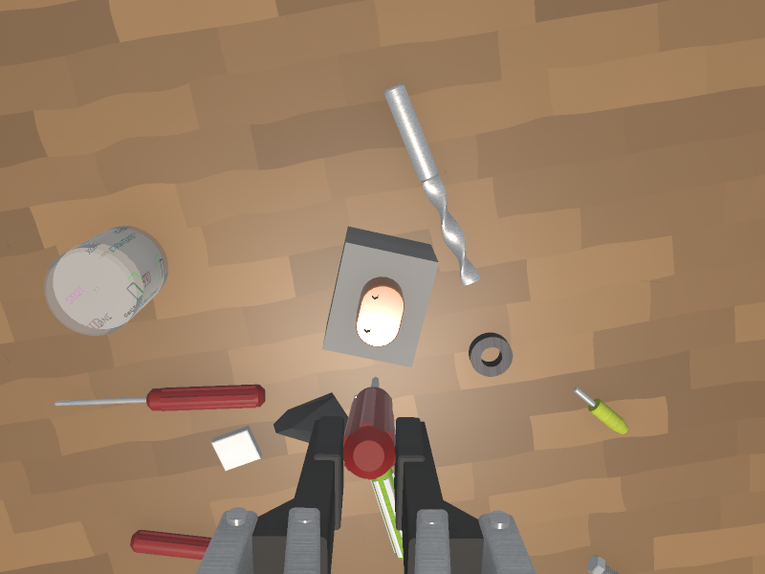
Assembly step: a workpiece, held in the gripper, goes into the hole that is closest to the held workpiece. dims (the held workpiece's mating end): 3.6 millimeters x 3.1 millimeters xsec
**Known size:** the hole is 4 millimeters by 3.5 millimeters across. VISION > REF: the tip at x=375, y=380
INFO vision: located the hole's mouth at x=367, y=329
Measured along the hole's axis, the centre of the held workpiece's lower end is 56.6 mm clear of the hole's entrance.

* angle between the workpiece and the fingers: 18 degrees
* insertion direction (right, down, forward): [-0.02, -0.27, 0.96]
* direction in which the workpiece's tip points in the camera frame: [0.01, -0.02, 1.00]
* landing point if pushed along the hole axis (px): x=374, y=339
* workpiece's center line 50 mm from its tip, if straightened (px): x=377, y=429
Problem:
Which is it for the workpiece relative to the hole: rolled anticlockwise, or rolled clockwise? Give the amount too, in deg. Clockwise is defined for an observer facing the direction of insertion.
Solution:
Can't tell exactly from this view: probably between 2 degrees anticlockwise and 40 degrees anticlockwise. I'd look again from closer, or from another side.
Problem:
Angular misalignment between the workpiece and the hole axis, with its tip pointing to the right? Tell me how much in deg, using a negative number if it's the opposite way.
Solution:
1
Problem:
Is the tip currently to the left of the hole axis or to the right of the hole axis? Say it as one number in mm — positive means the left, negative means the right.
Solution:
-3.7
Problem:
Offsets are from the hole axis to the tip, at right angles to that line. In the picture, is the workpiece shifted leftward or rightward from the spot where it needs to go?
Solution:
It's shifted rightward.
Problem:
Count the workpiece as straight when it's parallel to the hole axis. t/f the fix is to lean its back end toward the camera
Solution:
false
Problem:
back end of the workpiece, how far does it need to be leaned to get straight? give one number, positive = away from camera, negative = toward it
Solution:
+15°
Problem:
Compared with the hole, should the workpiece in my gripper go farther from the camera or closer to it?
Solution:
It should go closer to the camera.
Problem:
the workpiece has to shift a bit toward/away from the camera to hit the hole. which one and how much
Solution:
toward, 5.7 mm
